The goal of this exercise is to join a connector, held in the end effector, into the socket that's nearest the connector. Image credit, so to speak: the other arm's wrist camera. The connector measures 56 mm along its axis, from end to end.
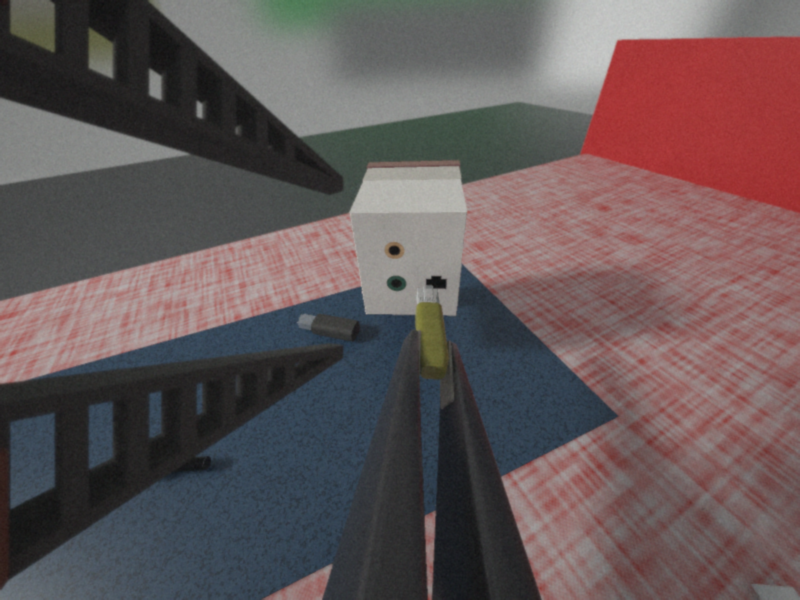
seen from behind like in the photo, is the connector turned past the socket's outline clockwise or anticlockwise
clockwise
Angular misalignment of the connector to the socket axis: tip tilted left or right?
left
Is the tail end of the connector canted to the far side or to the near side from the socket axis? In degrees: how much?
0°
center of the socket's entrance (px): (436, 283)
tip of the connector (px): (427, 292)
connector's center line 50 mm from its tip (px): (432, 361)
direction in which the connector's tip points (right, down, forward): [0.01, -0.65, 0.76]
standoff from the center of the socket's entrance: 10.1 mm
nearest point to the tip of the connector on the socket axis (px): (436, 294)
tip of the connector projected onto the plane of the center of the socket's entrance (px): (427, 281)
